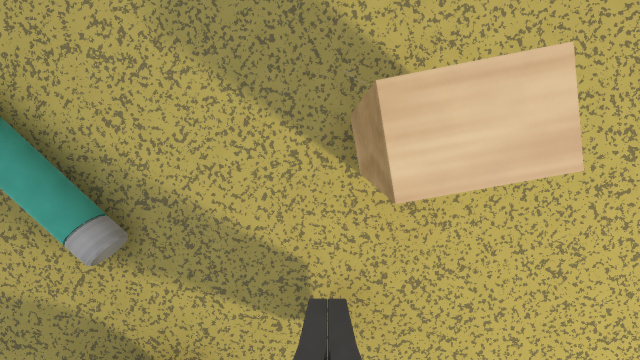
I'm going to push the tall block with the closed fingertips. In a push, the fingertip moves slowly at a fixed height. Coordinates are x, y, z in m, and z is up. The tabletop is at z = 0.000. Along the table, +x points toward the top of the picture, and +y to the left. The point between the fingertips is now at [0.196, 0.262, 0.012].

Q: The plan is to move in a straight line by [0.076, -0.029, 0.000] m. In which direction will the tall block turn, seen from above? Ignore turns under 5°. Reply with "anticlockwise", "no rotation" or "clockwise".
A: clockwise
